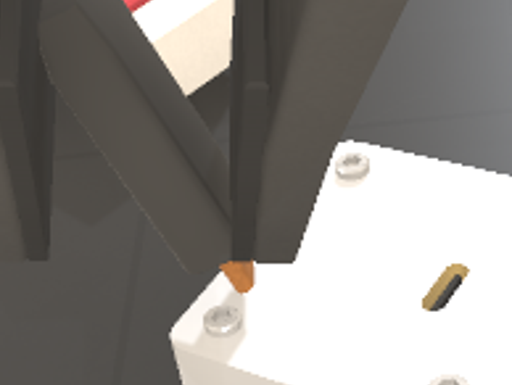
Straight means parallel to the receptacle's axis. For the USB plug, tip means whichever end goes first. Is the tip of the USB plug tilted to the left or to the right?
The tip is tilted to the right.
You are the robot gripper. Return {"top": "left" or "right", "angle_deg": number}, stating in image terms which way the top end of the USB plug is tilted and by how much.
{"top": "left", "angle_deg": 17.9}
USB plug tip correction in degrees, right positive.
-17.9
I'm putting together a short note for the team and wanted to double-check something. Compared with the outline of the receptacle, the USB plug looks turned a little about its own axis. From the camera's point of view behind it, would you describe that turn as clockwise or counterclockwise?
Counterclockwise
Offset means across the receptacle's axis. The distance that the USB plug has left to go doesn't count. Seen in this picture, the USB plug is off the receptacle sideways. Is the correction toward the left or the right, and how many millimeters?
Toward the right, 22.7 mm
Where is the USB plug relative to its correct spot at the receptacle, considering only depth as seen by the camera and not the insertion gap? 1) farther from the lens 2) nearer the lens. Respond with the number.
1
